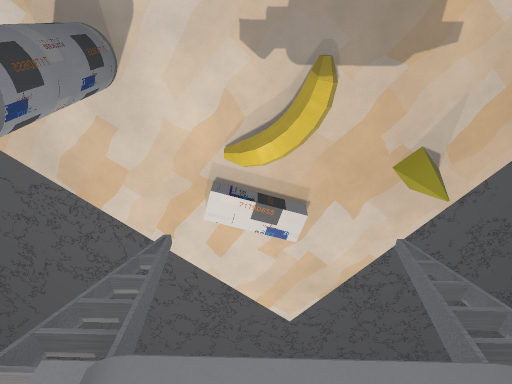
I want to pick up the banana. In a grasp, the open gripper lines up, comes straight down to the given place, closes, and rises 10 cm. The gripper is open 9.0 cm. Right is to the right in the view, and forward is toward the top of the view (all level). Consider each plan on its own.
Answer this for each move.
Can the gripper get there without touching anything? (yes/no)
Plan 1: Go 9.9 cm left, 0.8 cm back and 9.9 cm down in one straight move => yes
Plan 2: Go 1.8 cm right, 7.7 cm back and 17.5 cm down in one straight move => no
